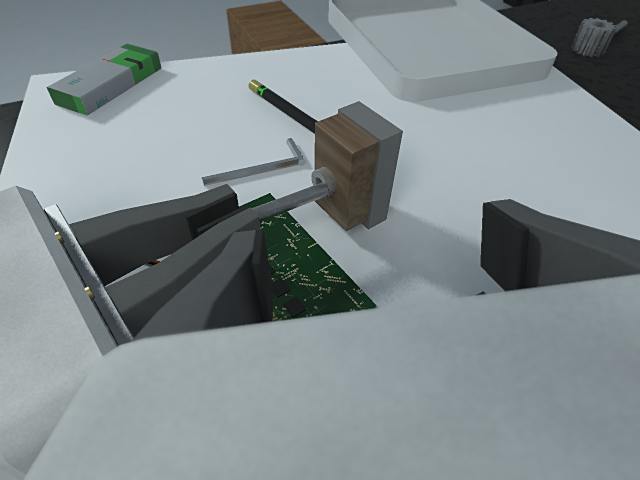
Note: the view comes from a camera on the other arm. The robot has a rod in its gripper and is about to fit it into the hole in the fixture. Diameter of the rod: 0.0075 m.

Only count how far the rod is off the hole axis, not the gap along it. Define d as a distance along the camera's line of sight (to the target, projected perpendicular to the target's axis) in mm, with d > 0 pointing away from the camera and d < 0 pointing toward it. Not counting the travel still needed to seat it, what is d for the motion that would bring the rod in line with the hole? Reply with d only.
4.4
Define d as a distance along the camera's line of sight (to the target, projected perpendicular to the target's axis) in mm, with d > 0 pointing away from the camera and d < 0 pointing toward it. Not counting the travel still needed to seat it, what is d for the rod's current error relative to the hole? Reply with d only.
-4.4
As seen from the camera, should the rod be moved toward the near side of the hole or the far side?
far
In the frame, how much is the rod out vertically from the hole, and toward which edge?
3.4 mm, toward the bottom edge
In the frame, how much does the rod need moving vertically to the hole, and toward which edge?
3.4 mm, toward the top edge
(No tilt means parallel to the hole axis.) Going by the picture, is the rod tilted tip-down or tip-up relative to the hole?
tip-down
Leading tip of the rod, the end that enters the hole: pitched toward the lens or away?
Toward the lens
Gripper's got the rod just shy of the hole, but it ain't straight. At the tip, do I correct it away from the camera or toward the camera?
Away
